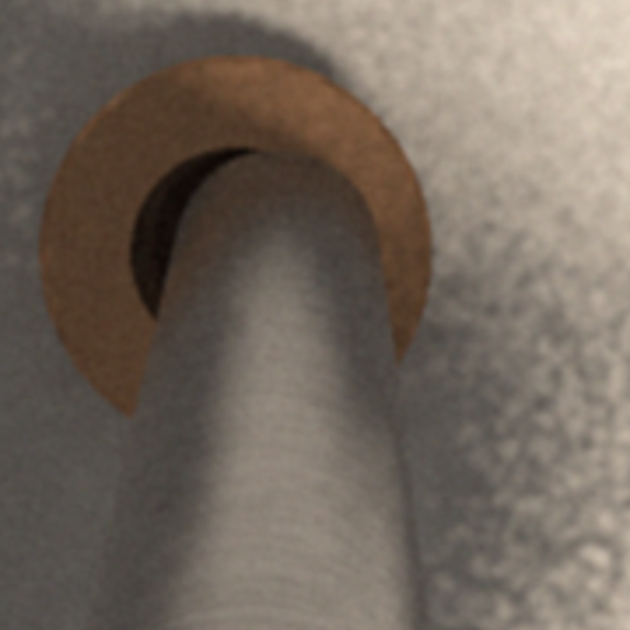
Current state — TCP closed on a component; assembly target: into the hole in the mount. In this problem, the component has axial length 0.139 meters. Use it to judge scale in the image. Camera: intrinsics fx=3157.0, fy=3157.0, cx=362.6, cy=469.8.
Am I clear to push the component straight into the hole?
Not yet. Swing the component's rear end 8° toward the top of the picture, pivoting on its tip. Move the component 2.4 mm to the left. Then slide it straight in.

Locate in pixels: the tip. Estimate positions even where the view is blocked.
(278, 252)

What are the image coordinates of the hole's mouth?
(235, 253)

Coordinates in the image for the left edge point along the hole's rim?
(129, 253)

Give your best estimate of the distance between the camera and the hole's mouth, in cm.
17.5 cm

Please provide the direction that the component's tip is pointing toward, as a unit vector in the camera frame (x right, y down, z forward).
[-0.02, -0.24, 0.97]

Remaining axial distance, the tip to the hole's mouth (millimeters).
Unclear from nearly end-on: roughly 0 to 11 mm. A side view would settle it.

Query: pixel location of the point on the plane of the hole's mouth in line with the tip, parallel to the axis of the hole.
(278, 250)
